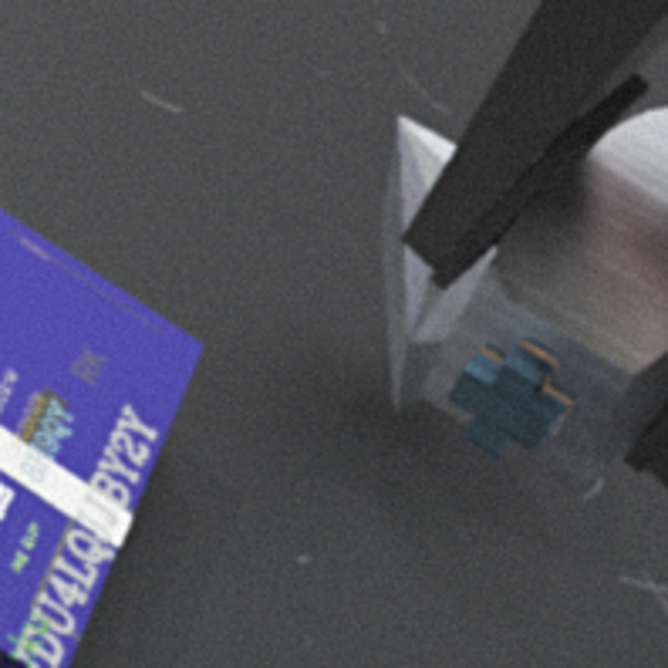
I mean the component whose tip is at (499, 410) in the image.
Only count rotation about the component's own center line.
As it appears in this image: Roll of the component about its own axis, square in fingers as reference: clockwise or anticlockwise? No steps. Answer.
anticlockwise
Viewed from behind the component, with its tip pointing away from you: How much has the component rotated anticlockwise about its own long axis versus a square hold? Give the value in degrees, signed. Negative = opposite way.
-13
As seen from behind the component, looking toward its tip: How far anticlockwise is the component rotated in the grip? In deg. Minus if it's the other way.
-13
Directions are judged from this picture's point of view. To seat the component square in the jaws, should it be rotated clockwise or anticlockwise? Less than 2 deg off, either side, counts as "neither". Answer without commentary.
clockwise
